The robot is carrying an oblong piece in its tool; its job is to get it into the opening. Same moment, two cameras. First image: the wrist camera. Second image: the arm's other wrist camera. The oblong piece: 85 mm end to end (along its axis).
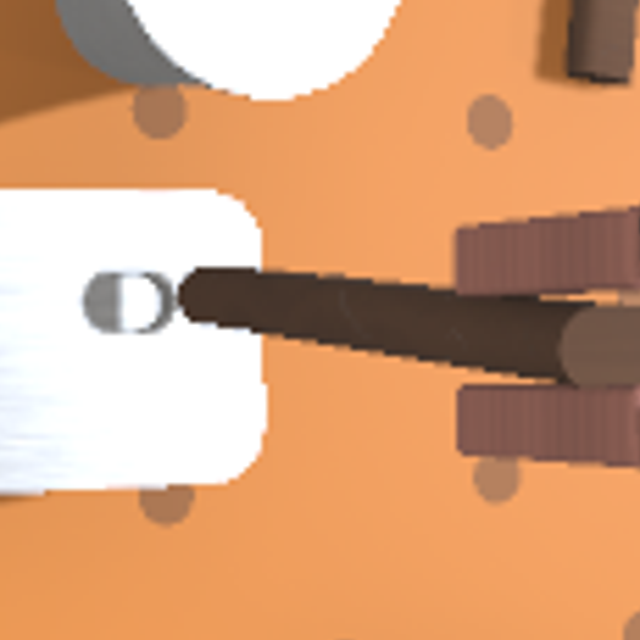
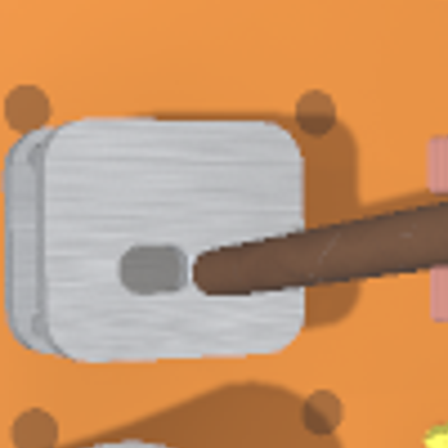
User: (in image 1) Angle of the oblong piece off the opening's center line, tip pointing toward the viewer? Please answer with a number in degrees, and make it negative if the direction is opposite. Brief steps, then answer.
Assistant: Tip at [223, 295]
50 mm back along its center line: [423, 322]
If it were straight, that would be at [421, 282]
The difference has a component of 0.7 px away from the viewer
At about 8.6 px/mm, that's 0.7 / 8.6 = 0.1 mm
Its rear end leans asin(0.1 / 50) = 0° that way
Answer: 0
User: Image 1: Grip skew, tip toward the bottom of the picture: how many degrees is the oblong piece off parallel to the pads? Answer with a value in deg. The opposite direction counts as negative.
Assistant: -5
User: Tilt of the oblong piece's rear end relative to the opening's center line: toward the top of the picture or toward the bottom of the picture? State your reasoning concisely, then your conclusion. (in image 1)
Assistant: Tip at [223, 295]
50 mm back along its center line: [423, 322]
If it were straight, that would be at [421, 282]
The difference has a component of 39.2 px toward the bottom of the picture
At about 9.86 px/mm, that's 39.2 / 9.86 = 4.0 mm
Its rear end leans asin(4.0 / 50) = 5° that way, so its tip points toward the top of the picture
Answer: down
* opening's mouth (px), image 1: [130, 301]
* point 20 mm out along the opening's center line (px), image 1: [186, 298]
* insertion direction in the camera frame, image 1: [-0.50, 0.02, 0.86]
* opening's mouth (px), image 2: [157, 269]
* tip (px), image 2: [229, 272]
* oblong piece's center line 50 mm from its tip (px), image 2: [385, 245]
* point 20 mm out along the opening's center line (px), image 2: [202, 271]
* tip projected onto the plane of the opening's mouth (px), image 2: [156, 269]
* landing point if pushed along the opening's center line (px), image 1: [131, 301]
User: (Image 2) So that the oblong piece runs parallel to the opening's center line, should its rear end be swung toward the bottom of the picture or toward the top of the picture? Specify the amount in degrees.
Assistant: down, 5 degrees
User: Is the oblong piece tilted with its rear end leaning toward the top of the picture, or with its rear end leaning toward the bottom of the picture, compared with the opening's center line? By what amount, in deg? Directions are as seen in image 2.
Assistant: up, 5 degrees
